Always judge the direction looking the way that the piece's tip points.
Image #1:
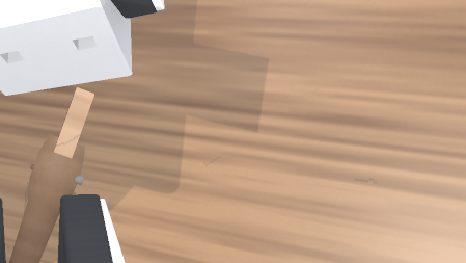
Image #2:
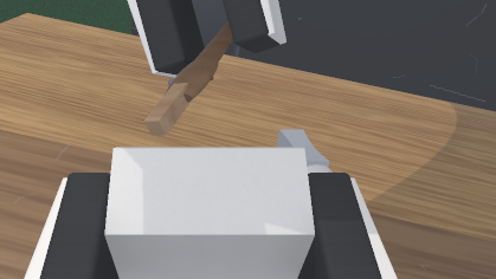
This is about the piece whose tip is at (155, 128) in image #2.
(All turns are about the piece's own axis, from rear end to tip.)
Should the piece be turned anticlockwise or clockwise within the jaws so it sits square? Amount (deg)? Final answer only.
2.4° clockwise
